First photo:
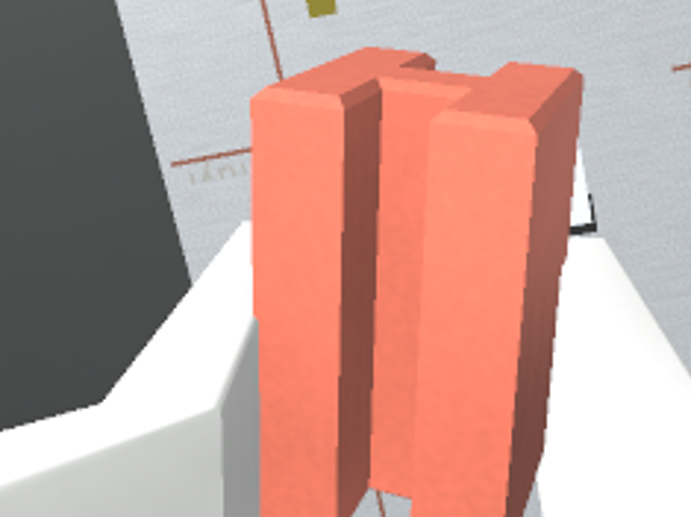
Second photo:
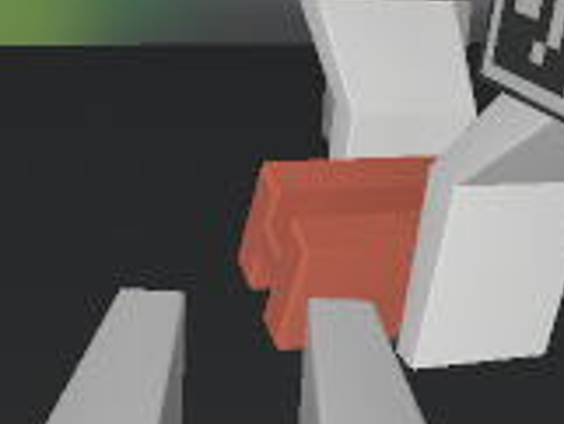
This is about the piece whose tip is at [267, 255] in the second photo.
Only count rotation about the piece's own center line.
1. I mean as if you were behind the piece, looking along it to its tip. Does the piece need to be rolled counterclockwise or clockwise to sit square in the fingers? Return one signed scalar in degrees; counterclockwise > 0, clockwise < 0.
-17
